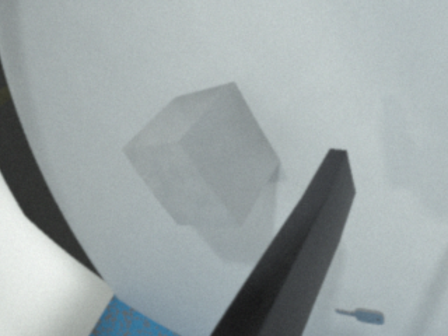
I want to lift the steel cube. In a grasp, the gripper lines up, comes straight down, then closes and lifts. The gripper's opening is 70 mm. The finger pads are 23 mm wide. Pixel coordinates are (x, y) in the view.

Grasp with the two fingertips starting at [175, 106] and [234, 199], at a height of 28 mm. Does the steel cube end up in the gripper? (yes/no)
yes
